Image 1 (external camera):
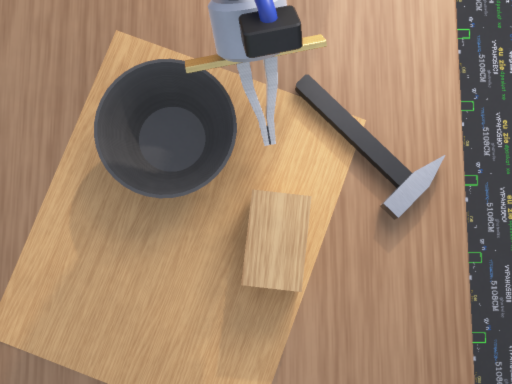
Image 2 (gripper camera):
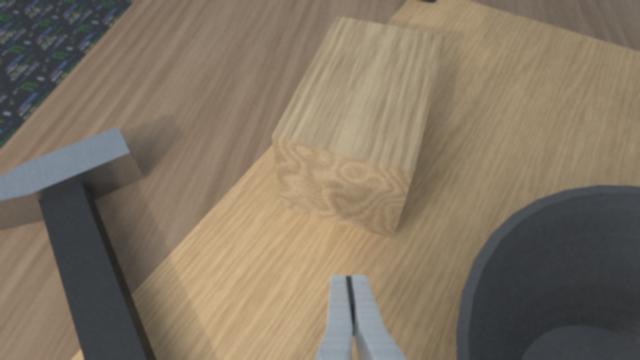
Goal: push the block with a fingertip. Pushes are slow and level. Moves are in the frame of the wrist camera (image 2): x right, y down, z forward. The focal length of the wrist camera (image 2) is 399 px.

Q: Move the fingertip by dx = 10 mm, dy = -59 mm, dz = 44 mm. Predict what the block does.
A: It slides along with almost no turn.

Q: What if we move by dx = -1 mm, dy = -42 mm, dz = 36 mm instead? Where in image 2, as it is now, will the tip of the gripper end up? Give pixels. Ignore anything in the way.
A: (339, 166)

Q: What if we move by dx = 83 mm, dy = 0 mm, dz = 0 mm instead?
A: (598, 289)

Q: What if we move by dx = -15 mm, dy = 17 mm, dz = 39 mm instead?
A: (306, 304)

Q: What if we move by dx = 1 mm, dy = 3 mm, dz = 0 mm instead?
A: (352, 297)

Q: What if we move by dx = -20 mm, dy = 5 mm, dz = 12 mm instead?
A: (289, 294)
